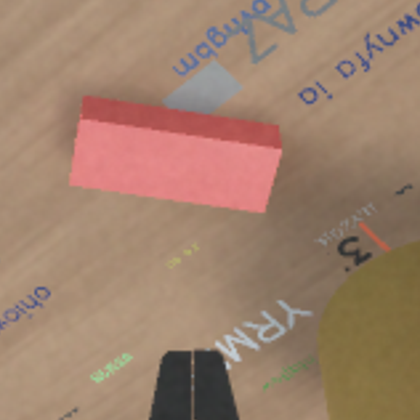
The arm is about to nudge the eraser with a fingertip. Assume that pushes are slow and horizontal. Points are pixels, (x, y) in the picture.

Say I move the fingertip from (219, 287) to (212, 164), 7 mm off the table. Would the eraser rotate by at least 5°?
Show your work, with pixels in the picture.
In the picture, it goes mostly up.
The center of mass is at (175, 154).
The push's line passes right of the center of mass.
Pushing up, right of the center of mass, turns it counterclockwise.
Answer: Yes
